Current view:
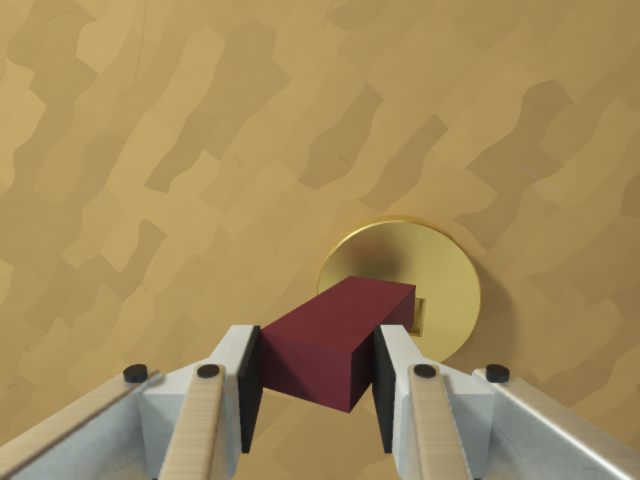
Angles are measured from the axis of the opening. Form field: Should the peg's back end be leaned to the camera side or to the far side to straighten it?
The back end should be leaned 5° to the far side.
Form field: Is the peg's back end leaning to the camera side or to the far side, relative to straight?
The back end leans 5° to the camera side.
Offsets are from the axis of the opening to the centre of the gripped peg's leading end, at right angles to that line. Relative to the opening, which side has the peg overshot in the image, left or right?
Left
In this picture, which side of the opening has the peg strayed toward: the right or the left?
It has strayed toward the left.
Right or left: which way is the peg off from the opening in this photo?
It's off to the left.
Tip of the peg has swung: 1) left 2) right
2
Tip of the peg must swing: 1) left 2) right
1
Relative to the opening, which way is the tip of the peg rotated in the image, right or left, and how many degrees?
Right, 18 degrees
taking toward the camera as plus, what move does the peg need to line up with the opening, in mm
-14.2 mm
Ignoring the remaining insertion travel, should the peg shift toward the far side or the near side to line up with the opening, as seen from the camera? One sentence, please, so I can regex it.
It should shift toward the far side.
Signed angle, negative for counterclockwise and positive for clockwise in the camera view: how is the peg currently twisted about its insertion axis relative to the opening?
-3°
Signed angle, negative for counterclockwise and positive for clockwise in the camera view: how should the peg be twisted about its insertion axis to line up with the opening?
3°
